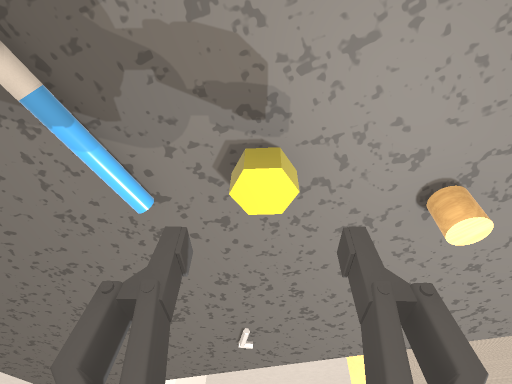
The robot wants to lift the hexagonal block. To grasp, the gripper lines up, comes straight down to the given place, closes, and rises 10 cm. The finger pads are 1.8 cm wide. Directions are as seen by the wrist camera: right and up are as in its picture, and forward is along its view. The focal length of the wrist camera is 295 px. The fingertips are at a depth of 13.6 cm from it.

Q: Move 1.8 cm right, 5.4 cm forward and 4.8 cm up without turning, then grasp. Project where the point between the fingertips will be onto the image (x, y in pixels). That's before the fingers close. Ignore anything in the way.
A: (289, 152)

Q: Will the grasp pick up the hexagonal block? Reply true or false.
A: false

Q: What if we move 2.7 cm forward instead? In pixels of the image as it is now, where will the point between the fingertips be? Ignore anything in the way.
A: (263, 231)

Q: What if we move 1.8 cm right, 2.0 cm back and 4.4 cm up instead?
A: (311, 135)

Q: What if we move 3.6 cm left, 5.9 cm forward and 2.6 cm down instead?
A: (207, 263)

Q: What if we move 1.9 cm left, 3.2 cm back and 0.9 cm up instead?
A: (212, 228)
